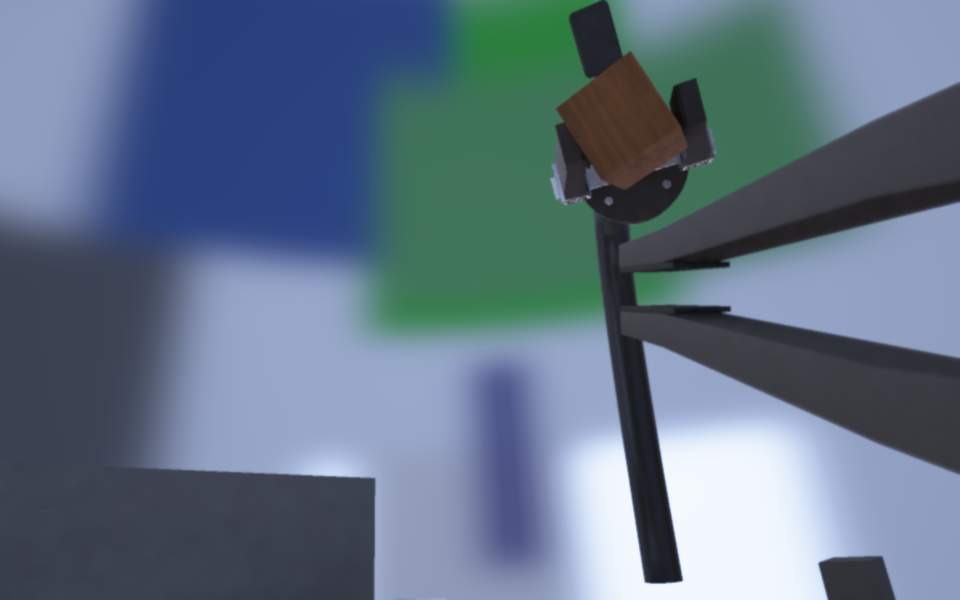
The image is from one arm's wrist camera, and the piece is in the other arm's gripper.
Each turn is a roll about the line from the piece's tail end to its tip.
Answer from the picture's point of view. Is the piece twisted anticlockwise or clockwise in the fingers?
anticlockwise
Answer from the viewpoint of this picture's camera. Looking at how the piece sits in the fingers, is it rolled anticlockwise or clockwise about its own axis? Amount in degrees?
anticlockwise, 17°
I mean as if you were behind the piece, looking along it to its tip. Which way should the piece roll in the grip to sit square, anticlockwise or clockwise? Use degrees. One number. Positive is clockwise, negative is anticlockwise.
-17
